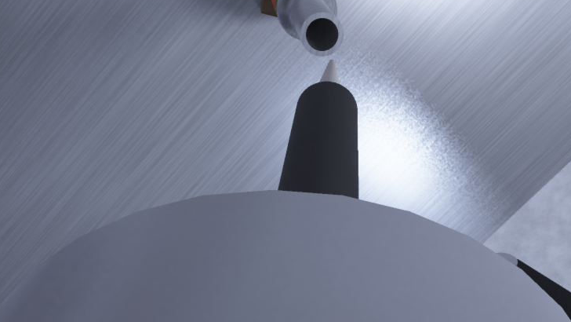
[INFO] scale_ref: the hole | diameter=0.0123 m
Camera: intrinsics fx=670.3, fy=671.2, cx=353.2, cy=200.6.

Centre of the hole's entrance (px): (322, 34)
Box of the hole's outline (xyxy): [305, 18, 338, 50]
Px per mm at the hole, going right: 2.6
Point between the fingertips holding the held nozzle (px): (314, 235)
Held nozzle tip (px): (331, 62)
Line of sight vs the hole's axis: 13.1°
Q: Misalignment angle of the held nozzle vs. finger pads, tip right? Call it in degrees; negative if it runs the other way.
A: 0.0
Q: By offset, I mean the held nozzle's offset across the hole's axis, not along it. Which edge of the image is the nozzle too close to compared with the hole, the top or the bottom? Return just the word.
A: bottom
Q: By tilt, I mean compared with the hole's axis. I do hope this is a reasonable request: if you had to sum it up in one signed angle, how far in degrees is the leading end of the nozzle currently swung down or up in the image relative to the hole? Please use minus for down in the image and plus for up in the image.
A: +2.4°
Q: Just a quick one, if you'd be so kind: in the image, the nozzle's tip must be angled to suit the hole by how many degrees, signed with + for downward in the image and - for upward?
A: +2.4°
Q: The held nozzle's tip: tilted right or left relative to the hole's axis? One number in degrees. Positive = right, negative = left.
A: 9.4
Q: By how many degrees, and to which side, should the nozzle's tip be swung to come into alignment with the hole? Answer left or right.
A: 9.4 degrees, left
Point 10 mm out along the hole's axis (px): (325, 40)
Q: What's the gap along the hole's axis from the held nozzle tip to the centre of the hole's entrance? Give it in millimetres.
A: Can't tell exactly when looking along the axis: roughly 12 to 39 mm. A look from the side would settle it.
